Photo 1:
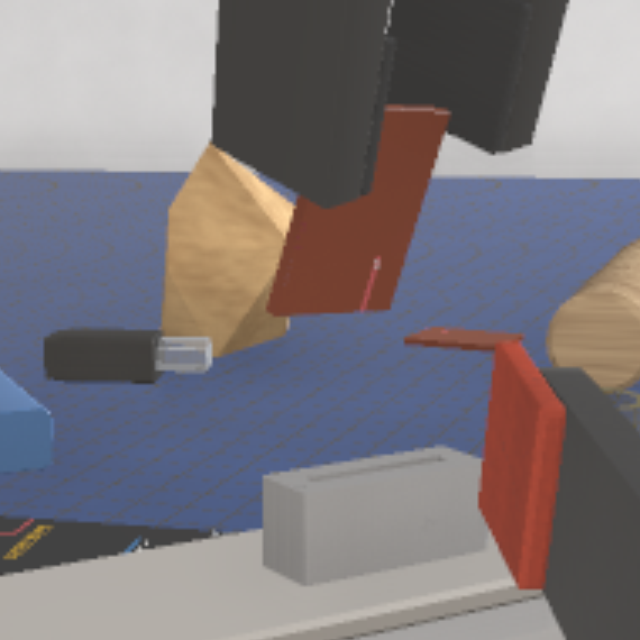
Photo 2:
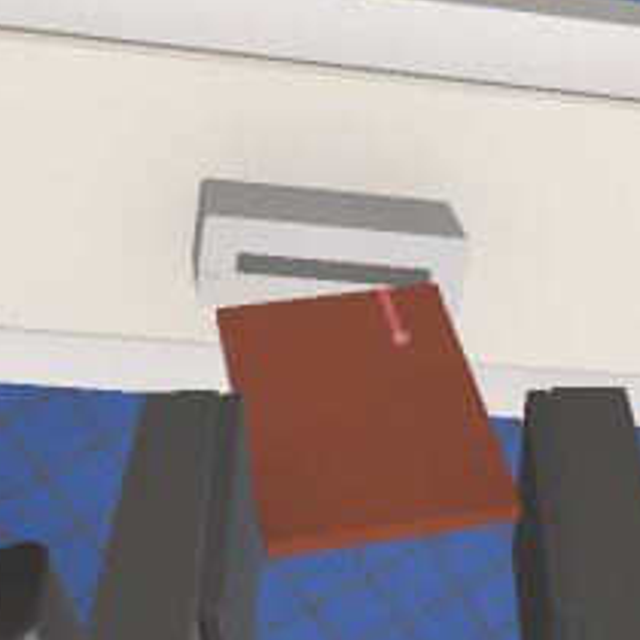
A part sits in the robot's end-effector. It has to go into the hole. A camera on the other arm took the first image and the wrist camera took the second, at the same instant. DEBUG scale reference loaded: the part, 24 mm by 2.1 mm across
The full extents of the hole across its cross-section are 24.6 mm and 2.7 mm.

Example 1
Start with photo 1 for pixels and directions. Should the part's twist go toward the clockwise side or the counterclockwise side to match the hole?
clockwise
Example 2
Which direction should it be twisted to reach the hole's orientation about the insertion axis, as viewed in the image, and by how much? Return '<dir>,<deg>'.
clockwise,10
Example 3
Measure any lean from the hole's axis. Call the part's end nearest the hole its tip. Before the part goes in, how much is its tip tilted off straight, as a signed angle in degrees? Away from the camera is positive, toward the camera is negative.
+9°
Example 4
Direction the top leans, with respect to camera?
Toward the camera.
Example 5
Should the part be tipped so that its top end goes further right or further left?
left
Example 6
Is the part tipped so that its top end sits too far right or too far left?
right
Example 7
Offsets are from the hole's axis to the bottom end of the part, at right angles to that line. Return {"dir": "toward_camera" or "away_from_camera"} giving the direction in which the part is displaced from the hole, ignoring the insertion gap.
{"dir": "away_from_camera"}
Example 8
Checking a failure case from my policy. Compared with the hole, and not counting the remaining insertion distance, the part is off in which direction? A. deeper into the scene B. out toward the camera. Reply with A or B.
A
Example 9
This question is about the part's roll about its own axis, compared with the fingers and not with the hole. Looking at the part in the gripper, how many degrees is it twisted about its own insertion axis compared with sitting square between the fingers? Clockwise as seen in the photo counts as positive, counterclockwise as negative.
3°
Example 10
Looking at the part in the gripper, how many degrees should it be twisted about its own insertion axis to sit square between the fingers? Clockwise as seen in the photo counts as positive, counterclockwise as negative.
-3°
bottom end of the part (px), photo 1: x=328, y=311
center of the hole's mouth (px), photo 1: x=377, y=468
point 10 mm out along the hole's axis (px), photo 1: x=377, y=403
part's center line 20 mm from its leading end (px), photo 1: x=366, y=185
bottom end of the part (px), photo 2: x=327, y=301
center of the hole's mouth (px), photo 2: x=334, y=271
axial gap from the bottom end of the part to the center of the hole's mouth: 23.5 mm
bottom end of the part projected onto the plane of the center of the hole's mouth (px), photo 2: x=305, y=222
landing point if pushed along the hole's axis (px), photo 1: x=328, y=464
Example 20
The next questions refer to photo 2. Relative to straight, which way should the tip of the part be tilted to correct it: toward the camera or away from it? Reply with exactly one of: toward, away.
away
